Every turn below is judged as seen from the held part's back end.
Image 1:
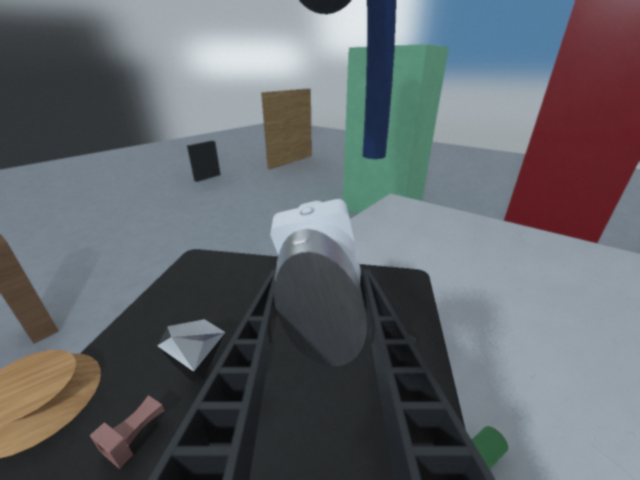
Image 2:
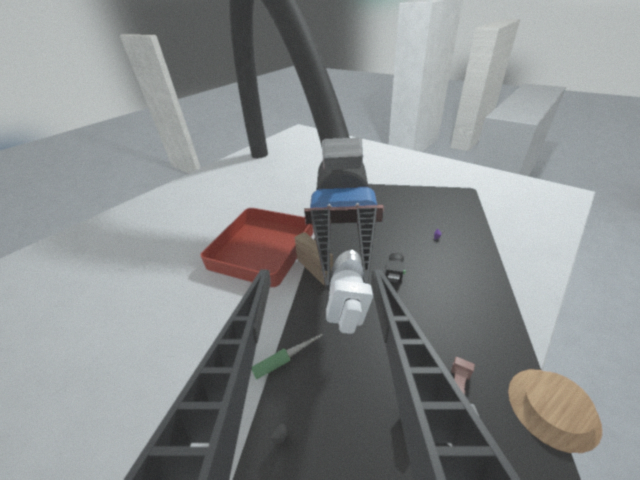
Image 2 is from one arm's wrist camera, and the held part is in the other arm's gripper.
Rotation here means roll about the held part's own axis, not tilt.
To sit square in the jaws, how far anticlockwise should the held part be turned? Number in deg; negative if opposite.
-14
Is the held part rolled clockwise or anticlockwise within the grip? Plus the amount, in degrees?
14 degrees anticlockwise
